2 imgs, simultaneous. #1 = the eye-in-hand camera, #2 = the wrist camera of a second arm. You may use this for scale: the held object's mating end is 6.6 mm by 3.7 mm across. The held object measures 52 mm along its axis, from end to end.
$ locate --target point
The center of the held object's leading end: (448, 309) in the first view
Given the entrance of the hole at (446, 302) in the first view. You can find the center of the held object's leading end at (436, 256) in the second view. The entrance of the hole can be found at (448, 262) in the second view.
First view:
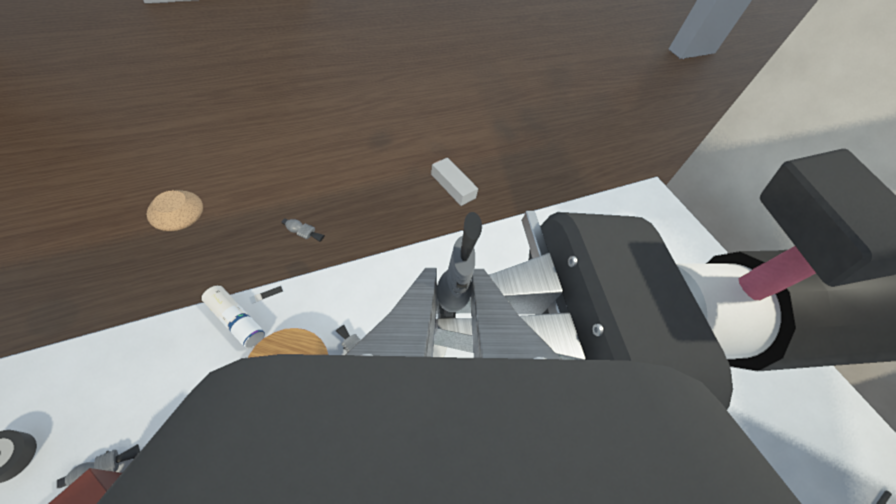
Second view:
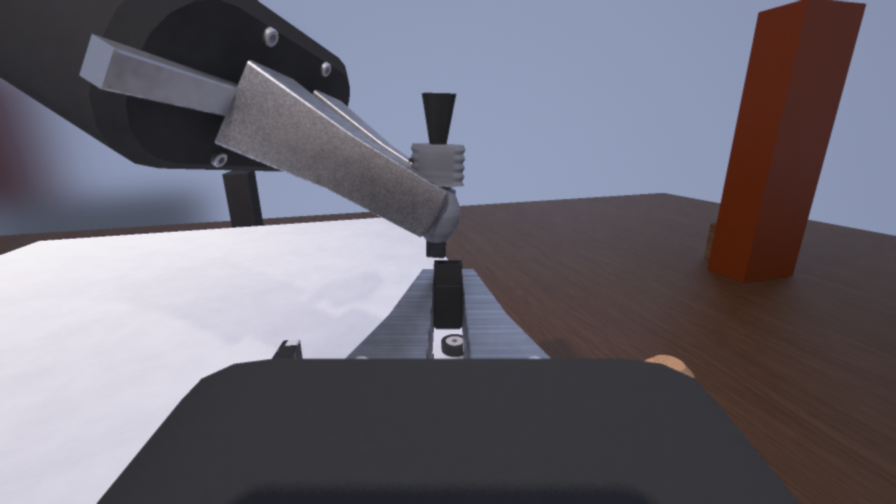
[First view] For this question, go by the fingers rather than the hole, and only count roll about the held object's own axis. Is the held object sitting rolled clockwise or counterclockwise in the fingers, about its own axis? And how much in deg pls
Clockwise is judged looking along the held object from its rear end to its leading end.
0 degrees
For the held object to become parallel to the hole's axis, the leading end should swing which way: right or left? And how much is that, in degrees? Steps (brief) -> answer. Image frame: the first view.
Leading end at (448, 309)
50 mm back along its center line: (471, 230)
If it were straight, that would be at (451, 235)
The difference has a component of 19.9 px right
At about 3.36 px/mm, that's 19.9 / 3.36 = 5.9 mm
Its rear end leans asin(5.9 / 50) = 7° that way, so its leading end points left
=> 7 degrees right
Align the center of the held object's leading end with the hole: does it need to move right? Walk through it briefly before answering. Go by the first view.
Leading end at (448, 309), hole at (446, 302)
Gap along the axis ≈ 2.2 mm
Pushed straight in, it lands at (448, 311)
Its miss has a component of 2.0 px right
Scale that way ≈ 2.44 px/mm
Offset = 2.0 / 2.44 = 0.8 mm
=> No
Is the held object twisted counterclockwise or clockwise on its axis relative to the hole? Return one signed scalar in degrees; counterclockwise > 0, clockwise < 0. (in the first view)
-9
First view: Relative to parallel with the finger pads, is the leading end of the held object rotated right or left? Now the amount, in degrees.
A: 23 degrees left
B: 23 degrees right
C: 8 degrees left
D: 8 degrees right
C
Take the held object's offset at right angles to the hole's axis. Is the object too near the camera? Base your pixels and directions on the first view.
Yes
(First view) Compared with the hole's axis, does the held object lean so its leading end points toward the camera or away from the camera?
Toward
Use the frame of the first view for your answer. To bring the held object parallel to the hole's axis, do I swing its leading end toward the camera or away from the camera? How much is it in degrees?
3 degrees away
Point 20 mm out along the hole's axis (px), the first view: (447, 278)
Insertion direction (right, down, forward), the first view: [-0.02, 0.56, 0.83]
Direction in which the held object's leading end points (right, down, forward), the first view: [-0.14, 0.59, 0.80]
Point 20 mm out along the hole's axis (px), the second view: (448, 204)
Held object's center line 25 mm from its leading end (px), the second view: (437, 184)
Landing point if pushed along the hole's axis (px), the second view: (436, 262)
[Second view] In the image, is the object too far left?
Yes
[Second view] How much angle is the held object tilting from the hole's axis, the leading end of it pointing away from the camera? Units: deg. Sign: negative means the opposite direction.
7
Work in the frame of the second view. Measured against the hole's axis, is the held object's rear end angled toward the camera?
Yes
